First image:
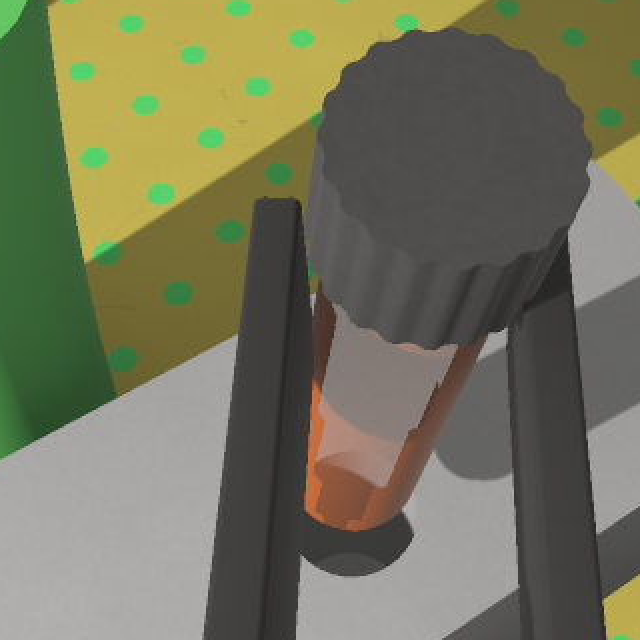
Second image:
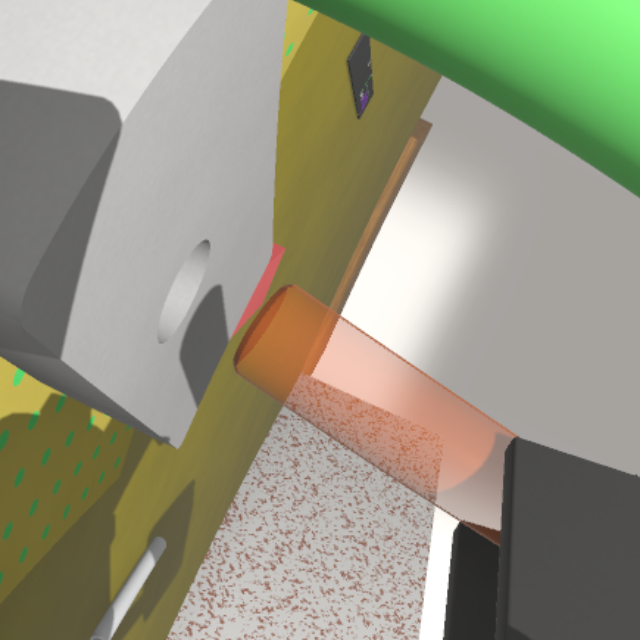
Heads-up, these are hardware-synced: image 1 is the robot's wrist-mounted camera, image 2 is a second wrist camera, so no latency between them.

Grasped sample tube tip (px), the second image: (260, 325)
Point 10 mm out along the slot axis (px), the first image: (353, 476)
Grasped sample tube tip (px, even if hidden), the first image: (352, 466)
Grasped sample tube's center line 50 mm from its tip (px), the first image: (409, 290)
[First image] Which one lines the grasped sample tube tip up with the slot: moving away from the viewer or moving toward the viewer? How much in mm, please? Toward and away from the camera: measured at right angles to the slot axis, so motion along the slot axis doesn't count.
0 mm
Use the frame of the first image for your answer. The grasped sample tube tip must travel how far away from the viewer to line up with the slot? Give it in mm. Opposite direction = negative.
0
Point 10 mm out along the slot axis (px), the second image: (245, 320)
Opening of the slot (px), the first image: (352, 512)
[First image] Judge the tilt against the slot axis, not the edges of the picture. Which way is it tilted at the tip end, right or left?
left
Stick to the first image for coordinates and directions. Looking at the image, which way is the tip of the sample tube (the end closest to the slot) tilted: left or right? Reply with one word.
left
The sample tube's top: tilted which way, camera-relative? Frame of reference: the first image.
Toward the camera.
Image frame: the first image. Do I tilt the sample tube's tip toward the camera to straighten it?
Yes.
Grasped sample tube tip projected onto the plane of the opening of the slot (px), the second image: (184, 290)
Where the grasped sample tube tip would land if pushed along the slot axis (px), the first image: (350, 511)
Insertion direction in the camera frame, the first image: [-0.06, 0.62, 0.78]
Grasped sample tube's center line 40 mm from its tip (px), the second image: (492, 480)
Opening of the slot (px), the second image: (184, 291)
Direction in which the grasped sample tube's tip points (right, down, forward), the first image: [-0.14, 0.49, 0.86]
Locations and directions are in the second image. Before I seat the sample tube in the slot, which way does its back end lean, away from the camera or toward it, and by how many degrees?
Toward the camera, by 3 degrees.
